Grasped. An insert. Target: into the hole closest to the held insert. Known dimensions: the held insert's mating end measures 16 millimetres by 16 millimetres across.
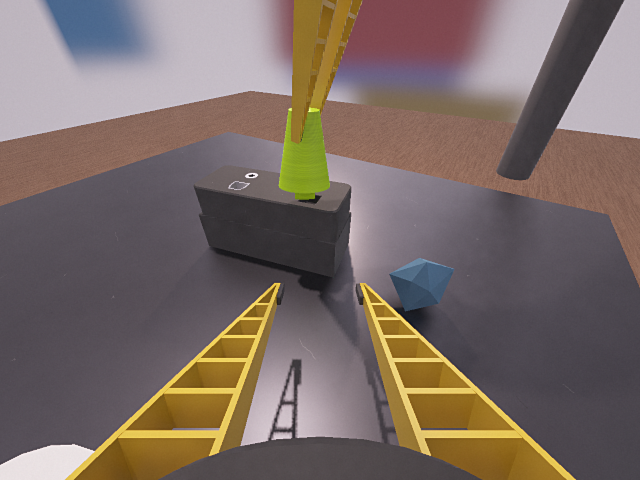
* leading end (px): x=304, y=194
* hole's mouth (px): x=309, y=198
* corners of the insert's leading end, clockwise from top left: x=295, y=190, x=313, y=190, x=314, y=199, x=295, y=199
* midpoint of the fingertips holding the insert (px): x=303, y=137
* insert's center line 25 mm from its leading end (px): x=304, y=165
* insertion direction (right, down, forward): [0.00, 0.77, 0.64]
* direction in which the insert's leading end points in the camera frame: [-0.03, 0.77, 0.64]
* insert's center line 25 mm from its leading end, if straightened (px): x=303, y=165
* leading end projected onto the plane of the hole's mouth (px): x=305, y=205

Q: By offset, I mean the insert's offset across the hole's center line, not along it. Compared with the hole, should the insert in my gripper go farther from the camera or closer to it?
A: It should go farther from the camera.

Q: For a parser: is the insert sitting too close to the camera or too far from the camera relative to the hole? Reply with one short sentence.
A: It is too close to the camera.

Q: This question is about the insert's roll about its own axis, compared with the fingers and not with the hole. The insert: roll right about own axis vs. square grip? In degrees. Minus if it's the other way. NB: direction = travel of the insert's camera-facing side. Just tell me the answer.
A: 24

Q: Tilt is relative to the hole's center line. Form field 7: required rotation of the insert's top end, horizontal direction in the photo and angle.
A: Left, 2°

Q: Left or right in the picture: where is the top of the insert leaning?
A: Right

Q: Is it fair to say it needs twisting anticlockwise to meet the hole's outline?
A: No
